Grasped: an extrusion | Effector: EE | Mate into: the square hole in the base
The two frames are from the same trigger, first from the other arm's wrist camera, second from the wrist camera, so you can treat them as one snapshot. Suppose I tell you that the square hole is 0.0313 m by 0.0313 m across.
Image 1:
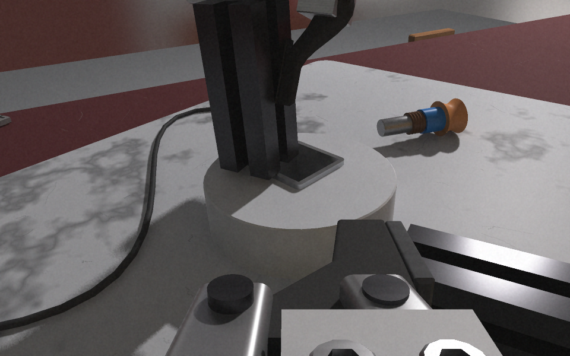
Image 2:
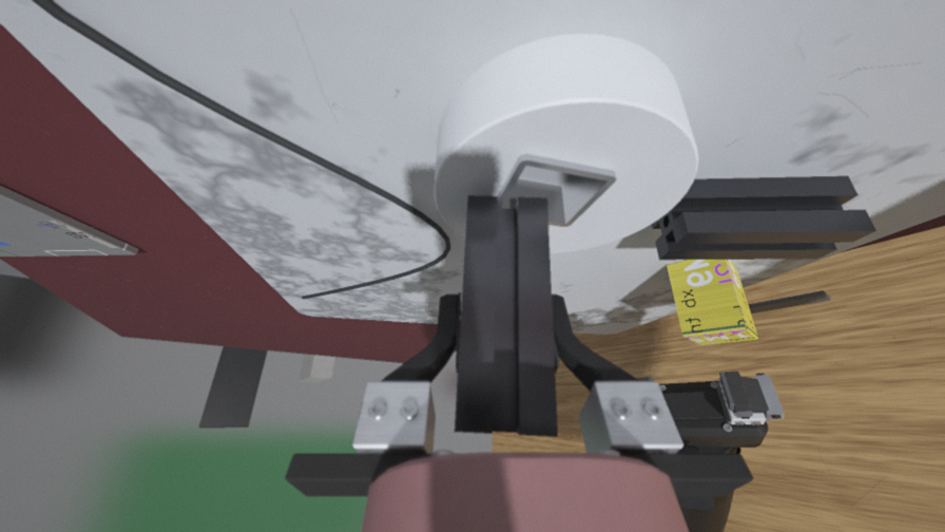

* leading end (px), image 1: (260, 161)
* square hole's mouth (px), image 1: (297, 160)
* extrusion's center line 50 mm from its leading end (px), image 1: (249, 67)
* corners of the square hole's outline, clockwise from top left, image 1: (256, 161), (296, 142), (339, 159), (298, 181)
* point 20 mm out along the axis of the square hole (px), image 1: (296, 126)
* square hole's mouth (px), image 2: (548, 198)
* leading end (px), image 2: (504, 216)
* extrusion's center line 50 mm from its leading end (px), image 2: (503, 337)
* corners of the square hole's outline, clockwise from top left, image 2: (526, 165), (608, 181), (565, 224), (497, 213)
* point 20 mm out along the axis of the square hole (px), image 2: (552, 244)
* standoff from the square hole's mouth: 1.4 mm
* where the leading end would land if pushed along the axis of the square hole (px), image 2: (504, 213)
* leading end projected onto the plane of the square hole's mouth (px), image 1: (260, 163)
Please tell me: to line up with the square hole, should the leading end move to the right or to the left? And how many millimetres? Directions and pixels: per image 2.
right, 17.8 mm
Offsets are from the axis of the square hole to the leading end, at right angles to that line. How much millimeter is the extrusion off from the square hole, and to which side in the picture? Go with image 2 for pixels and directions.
17.8 mm to the left
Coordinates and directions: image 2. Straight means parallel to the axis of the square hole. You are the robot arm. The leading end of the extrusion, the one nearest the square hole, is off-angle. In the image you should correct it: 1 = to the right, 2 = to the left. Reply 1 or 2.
2
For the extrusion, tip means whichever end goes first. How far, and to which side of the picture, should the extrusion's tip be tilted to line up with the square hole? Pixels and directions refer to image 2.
1.7° to the left
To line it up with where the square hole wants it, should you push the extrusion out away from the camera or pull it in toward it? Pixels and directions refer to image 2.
Pull in
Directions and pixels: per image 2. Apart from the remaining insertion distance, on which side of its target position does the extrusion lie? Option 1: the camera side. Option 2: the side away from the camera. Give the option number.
2
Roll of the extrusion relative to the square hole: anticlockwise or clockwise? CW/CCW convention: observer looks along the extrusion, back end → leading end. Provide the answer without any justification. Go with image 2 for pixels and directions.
anticlockwise
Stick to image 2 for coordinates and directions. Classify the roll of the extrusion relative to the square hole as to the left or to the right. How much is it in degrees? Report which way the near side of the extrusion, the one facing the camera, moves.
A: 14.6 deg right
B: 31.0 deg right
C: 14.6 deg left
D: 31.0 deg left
C
